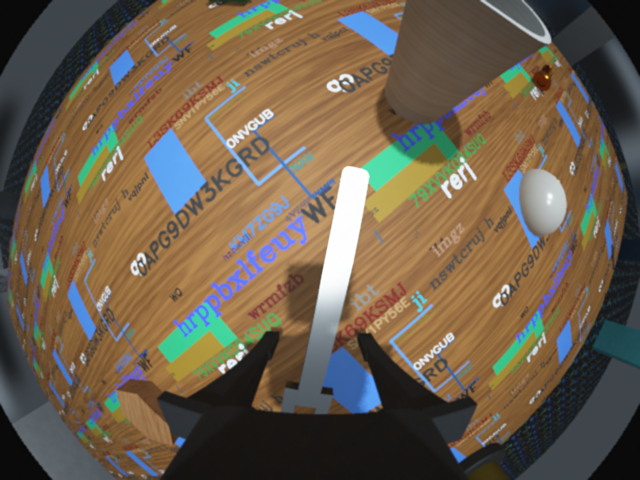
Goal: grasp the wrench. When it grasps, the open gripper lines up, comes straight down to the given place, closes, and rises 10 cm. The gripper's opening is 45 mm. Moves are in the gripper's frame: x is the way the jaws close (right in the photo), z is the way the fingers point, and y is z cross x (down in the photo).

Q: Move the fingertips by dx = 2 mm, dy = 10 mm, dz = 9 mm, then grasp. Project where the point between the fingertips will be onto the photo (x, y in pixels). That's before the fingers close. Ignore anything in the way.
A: (321, 344)

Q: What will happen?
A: It's held firmly, and lifts cleanly.
